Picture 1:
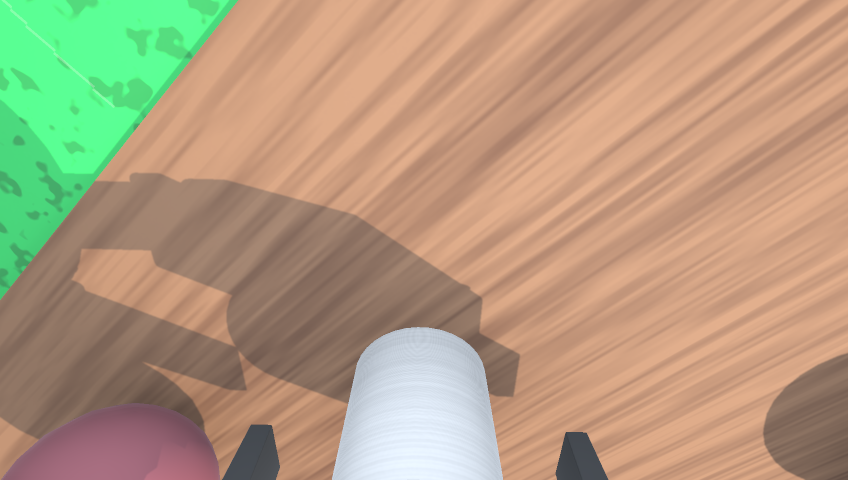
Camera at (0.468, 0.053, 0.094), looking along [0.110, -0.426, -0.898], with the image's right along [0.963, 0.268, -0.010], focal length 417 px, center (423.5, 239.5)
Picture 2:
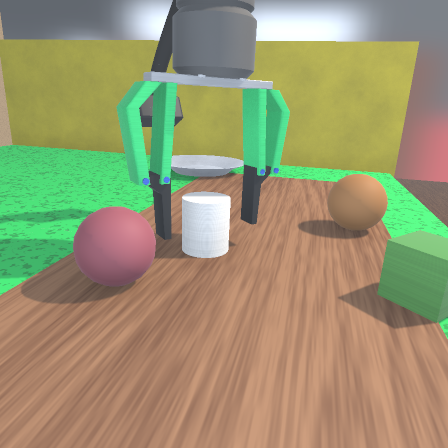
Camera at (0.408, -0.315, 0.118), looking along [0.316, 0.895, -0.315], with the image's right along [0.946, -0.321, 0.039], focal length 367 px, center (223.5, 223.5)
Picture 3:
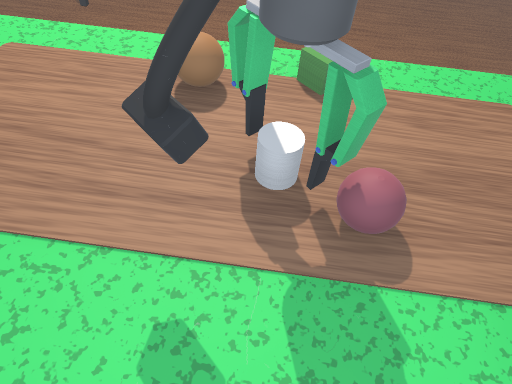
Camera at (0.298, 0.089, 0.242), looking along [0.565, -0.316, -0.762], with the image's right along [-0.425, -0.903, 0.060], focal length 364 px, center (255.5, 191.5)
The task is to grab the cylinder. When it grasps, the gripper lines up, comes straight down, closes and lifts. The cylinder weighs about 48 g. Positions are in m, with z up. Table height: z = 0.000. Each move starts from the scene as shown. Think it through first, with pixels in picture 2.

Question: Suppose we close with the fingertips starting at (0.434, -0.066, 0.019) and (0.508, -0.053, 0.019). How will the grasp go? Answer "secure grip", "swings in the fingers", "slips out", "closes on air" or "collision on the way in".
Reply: Open fingertips: (140, 244) and (232, 231)
Their height above the table: 0.019 m
Way in: a finger hits the ball at (135, 212).
Answer: collision on the way in

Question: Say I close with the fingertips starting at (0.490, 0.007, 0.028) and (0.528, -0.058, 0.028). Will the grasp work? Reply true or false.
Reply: Open fingertips: (192, 203) and (257, 222)
Their height above the table: 0.028 m
Way in: clear.
The fingers overlap it by 0.017 m from their tips.
They only catch its edge, so the first finger pushes it aside.
Answer: false

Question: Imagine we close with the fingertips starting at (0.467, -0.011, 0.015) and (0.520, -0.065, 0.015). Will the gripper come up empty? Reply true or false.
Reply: Open fingertips: (171, 223) and (250, 240)
Their height above the table: 0.015 m
Way in: clear.
The fingers overlap it by 0.030 m from their tips.
Width at the pads: 0.038 m
Once gripped, the pads press on it head-on.
Weight: about 48 g
Center of mass: (205, 223), 0.002 m horizontally from the middle of where it's gripped
The pads can hold that.
Answer: false

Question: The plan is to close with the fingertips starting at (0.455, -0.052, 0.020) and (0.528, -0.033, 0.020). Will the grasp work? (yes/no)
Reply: Open fingertips: (166, 235) and (245, 221)
Their height above the table: 0.020 m
Way in: clear.
The fingers overlap it by 0.025 m from their tips.
Width at the pads: 0.038 m
Once gripped, the pads press on it head-on.
Weight: about 48 g
Center of mass: (205, 223), 0.005 m horizontally from the middle of where it's gripped
The pads can hold that.
Answer: yes
